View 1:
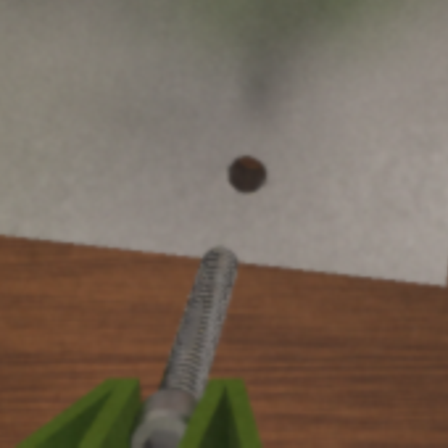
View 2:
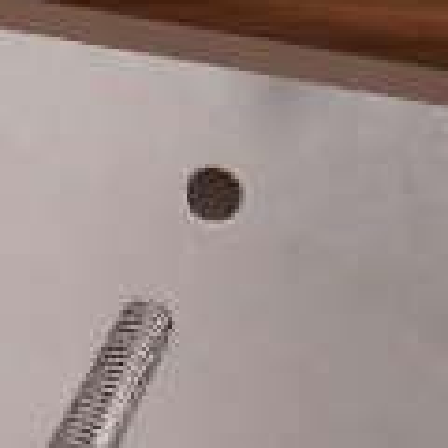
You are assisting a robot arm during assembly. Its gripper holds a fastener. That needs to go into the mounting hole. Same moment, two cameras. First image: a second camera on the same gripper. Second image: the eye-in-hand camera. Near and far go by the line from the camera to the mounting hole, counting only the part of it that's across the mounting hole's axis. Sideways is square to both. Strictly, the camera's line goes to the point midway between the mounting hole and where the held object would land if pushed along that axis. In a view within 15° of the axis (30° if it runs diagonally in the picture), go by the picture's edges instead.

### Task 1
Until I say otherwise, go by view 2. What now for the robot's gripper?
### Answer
It's lined up and straight, so guide it straight in.
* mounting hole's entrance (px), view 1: [246, 176]
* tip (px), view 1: [220, 263]
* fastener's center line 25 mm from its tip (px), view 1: [173, 414]
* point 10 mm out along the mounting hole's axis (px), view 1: [233, 217]
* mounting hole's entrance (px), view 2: [213, 196]
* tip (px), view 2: [148, 321]
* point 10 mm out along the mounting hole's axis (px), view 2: [181, 256]
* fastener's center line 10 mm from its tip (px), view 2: [108, 398]
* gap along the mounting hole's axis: 19.6 mm
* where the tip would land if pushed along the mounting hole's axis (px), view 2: [213, 196]
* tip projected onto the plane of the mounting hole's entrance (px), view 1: [246, 176]
